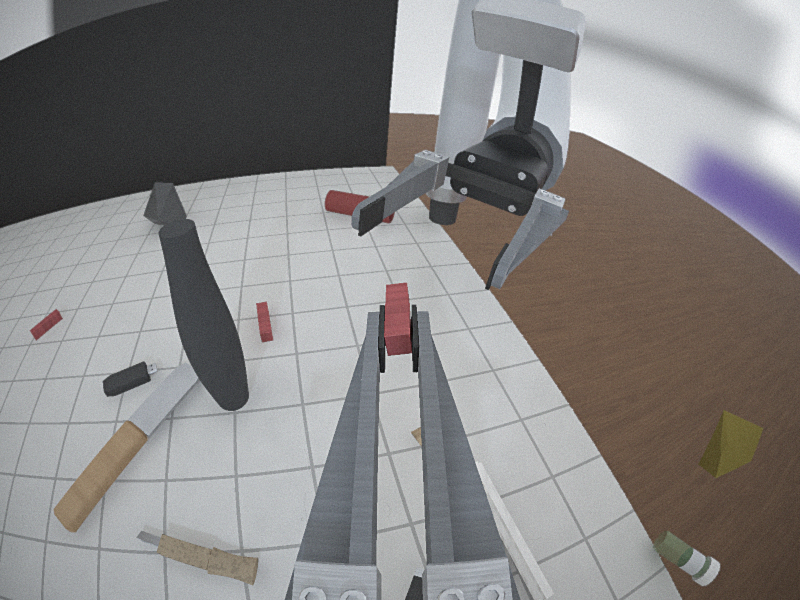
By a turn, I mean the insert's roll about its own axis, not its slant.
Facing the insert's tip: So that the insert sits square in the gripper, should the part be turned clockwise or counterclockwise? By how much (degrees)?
Counterclockwise, 7°

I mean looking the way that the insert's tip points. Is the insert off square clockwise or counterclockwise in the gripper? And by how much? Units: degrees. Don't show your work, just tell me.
Counterclockwise, 7°
